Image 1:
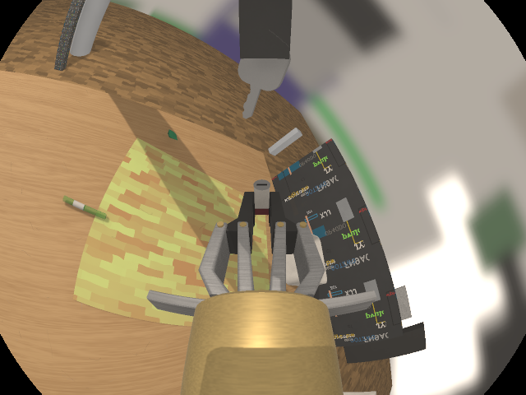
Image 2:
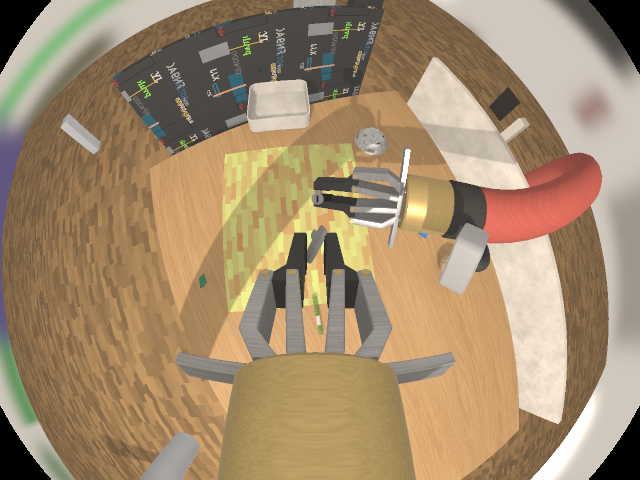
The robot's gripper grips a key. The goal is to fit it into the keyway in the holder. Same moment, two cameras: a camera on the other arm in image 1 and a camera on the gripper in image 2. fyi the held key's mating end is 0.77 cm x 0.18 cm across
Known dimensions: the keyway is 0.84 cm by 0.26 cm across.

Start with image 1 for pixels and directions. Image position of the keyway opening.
(261, 184)

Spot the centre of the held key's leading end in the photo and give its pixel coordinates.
(245, 117)

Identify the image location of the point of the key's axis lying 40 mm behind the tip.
(264, 59)

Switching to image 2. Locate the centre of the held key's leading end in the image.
(312, 232)

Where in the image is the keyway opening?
(317, 198)

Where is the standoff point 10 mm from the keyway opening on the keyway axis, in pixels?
(316, 202)

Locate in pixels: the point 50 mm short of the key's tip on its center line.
(317, 249)

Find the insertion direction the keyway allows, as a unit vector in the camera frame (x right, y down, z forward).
[0.05, -0.54, 0.84]

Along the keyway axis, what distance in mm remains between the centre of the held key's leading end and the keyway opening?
54.5 mm

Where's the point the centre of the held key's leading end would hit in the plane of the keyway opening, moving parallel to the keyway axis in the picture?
(316, 207)

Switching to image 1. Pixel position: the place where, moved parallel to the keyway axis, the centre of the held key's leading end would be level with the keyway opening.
(248, 184)

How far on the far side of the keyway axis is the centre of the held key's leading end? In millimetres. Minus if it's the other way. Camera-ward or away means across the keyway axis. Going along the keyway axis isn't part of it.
1.2

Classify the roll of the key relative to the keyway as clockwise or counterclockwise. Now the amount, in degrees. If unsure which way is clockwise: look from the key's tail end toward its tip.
Unclear from this view: probably between 46° clockwise and 12° clockwise. A closer look or another angle would help.

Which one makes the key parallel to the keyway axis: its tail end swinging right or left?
left

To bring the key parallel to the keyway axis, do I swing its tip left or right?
right

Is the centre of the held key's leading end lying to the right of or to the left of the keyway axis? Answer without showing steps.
left

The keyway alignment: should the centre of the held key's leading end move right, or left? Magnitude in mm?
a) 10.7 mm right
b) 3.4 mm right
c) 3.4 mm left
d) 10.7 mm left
a

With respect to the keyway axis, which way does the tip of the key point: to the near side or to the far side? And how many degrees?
far side, 9°

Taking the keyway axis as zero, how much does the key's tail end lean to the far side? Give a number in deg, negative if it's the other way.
-9

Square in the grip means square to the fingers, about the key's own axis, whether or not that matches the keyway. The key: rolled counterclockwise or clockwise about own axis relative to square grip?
clockwise
